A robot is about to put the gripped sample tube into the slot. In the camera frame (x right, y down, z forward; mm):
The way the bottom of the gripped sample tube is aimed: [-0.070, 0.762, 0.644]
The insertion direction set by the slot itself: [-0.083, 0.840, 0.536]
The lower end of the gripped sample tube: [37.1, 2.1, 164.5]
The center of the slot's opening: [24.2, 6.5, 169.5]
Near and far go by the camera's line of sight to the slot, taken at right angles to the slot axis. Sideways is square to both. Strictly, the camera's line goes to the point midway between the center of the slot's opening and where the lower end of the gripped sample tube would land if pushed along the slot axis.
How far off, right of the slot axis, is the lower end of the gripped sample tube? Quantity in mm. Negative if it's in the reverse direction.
+12.4
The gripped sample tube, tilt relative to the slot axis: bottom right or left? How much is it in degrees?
1° left
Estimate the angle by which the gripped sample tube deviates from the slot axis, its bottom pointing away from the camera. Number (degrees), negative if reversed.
+8
